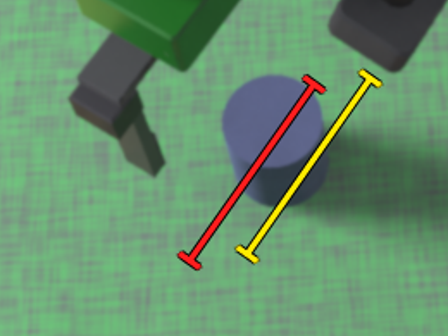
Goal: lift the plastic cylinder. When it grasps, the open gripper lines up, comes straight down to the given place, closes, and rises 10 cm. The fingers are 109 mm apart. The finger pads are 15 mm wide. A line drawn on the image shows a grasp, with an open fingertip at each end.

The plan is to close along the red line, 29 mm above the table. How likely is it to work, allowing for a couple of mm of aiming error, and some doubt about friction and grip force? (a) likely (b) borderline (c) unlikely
a
